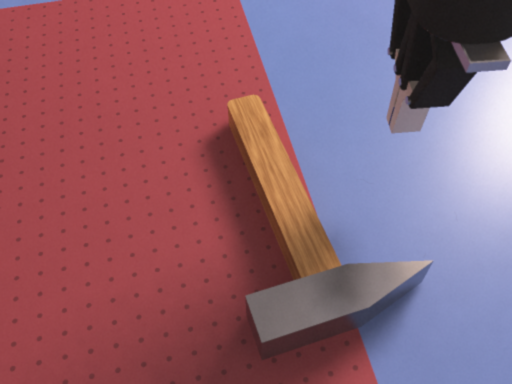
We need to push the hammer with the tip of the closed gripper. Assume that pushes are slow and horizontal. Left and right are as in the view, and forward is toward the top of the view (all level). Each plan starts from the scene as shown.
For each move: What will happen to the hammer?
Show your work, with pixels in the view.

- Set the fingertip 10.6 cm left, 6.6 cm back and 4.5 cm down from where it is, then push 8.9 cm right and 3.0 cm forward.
Center of mass: (321, 292)
Path: (237, 250) to (371, 210)
Looking along the push, its line passes 4.6 cm left of the center of mass.
Pushing on the left turns it clockwise.
Answer: It slides, and turns clockwise by about 55° (seen from above).

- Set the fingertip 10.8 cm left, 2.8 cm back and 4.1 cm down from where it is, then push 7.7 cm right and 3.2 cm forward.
Center of mass: (321, 292)
Path: (235, 198) to (345, 160)
Looking along the push, its line passes 8.4 cm left of the center of mass.
Pushing on the left turns it clockwise.
Answer: It slides, and turns clockwise by about 40° (seen from above).

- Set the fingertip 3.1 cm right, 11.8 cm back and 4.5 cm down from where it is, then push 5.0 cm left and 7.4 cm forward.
Center of mass: (321, 292)
Path: (473, 328) to (369, 220)
Looking along the push, its line passes 6.0 cm right of the center of mass.
Pushing on the right turns it counterclockwise.
Answer: It slides, and turns counterclockwise by about 40° (seen from above).
